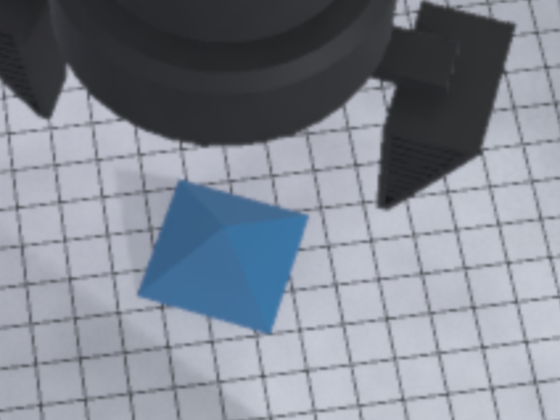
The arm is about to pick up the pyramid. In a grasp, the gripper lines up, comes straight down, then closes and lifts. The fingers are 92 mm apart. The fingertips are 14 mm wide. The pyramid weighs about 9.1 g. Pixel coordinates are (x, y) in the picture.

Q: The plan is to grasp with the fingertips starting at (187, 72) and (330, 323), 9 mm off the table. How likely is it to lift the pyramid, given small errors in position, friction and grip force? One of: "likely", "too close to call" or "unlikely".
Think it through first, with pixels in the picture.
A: Way in: clear.
The fingers overlap it by 4 mm from their tips.
They meet a corner or a slope.
That's too steep for friction to hold.
Answer: unlikely
